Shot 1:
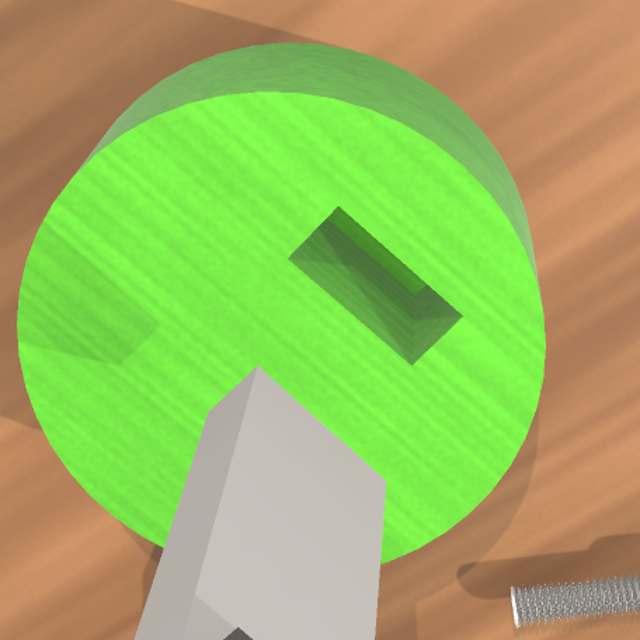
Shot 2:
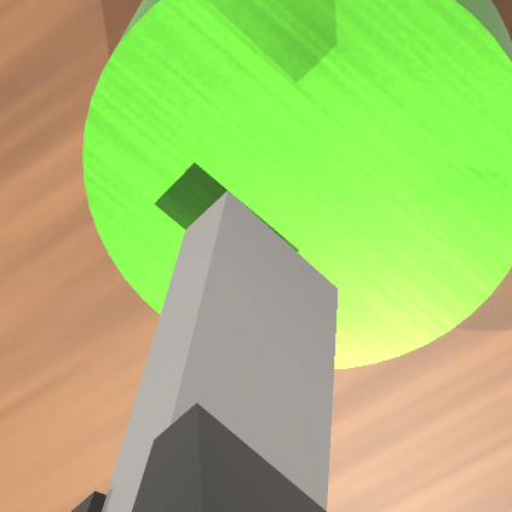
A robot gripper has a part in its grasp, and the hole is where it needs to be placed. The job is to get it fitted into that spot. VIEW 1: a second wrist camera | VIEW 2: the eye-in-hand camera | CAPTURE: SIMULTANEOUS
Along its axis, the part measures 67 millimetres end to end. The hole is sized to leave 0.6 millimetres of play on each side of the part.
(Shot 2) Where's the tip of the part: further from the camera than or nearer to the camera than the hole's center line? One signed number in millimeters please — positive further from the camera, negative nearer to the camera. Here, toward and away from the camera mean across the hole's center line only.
-9
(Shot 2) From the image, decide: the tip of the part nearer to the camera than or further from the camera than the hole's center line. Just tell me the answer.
nearer
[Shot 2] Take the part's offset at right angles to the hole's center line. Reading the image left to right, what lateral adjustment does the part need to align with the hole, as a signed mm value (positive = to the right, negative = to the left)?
-5 mm
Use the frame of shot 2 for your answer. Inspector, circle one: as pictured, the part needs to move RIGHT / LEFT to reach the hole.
Left
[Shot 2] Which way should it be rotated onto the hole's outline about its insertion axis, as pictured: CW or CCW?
CCW
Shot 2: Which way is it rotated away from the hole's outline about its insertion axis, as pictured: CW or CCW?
CW
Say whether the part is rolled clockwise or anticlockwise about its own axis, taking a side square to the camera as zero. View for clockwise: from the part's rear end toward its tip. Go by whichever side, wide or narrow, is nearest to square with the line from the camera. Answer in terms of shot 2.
clockwise
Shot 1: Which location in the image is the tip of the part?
(297, 446)
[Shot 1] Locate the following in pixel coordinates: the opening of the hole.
(375, 287)
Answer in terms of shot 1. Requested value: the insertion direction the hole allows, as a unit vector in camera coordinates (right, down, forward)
[0.07, -0.38, 0.92]
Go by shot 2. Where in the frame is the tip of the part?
(262, 259)
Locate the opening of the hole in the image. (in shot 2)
(227, 227)
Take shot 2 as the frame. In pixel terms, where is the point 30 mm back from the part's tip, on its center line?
(237, 405)
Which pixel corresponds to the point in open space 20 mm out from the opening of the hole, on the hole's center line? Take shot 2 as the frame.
(210, 299)
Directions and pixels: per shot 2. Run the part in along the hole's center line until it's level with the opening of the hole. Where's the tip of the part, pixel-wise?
(276, 175)
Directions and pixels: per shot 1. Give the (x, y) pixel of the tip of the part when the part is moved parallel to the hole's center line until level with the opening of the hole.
(316, 350)
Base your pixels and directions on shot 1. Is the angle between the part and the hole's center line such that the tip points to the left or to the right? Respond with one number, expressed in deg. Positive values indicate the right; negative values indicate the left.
0
